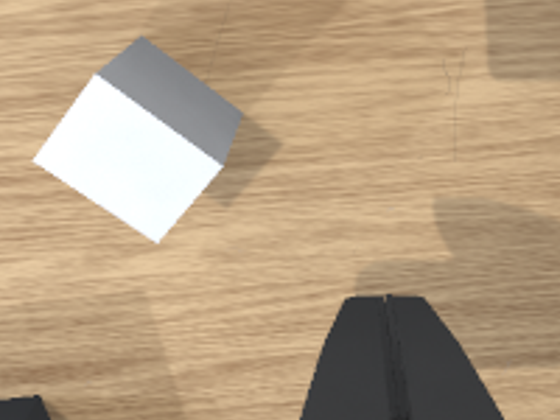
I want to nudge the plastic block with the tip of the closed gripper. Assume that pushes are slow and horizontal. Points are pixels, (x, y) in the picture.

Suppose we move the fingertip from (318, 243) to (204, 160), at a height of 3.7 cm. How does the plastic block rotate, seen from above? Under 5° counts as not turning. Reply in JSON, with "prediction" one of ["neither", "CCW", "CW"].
{"prediction": "CCW"}
